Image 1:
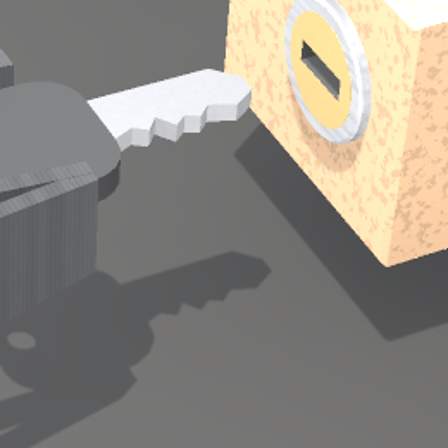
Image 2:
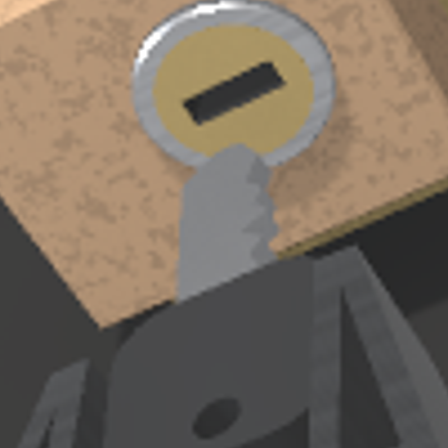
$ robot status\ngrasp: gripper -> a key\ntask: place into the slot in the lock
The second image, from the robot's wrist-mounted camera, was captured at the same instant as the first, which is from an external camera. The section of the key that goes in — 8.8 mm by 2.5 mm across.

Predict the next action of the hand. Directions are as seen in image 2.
It's lined up and straight, so slide it straight in.
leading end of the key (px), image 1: (246, 91)
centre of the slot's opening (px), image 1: (320, 70)
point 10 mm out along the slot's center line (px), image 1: (249, 89)
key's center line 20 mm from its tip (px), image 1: (97, 131)
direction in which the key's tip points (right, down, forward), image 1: [0.88, -0.29, 0.37]
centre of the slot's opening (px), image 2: (233, 93)
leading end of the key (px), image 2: (233, 158)
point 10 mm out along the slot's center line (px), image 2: (232, 155)
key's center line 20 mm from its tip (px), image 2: (231, 302)
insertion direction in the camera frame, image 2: [0.05, -0.52, 0.85]
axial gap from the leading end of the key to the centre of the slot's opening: 10 mm
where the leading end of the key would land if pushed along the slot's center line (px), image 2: (233, 94)
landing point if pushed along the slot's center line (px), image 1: (320, 71)
